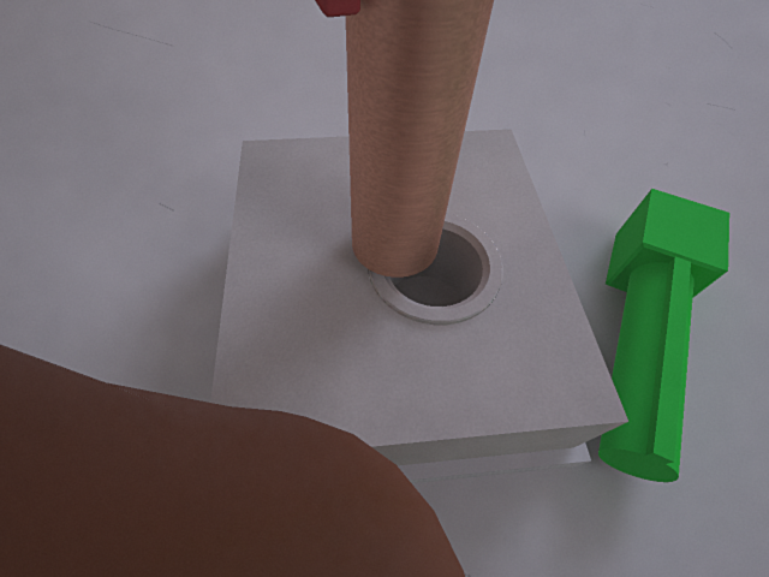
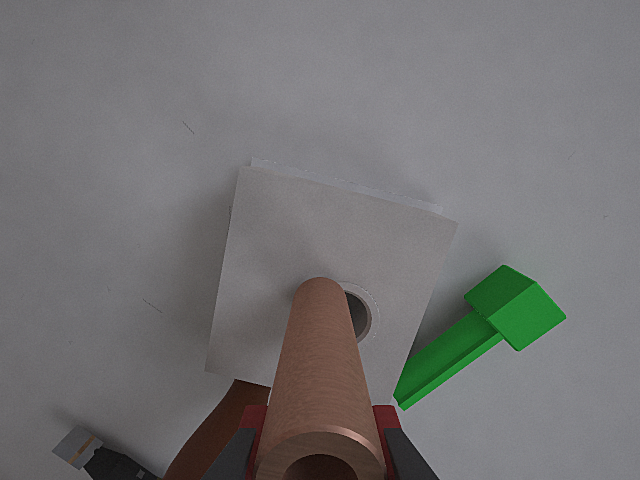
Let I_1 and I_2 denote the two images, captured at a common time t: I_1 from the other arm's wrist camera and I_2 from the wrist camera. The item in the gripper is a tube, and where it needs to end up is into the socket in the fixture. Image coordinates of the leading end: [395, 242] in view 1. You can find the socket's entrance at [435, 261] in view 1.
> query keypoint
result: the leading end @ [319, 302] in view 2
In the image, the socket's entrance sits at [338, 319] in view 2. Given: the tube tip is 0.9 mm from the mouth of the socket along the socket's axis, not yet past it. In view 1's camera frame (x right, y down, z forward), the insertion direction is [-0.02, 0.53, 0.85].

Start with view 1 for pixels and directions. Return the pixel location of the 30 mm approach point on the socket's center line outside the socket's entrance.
[454, 179]
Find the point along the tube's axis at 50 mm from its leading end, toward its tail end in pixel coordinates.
[412, 57]
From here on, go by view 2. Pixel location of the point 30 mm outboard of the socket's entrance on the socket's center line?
[340, 364]
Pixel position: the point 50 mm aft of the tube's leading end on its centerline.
[319, 378]
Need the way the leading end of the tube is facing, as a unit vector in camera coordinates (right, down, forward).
[0.00, -0.19, 0.98]
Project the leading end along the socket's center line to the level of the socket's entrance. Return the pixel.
[320, 301]
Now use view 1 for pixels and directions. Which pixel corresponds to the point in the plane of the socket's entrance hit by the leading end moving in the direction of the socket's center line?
[394, 244]
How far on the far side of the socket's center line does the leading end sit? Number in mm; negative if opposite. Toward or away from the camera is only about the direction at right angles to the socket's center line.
4
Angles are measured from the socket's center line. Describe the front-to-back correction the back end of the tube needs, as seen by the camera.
Leaning toward the camera
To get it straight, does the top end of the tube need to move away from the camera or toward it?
Toward
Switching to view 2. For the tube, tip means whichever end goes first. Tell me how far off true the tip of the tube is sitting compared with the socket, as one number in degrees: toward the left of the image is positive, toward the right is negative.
2°
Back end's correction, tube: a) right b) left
b
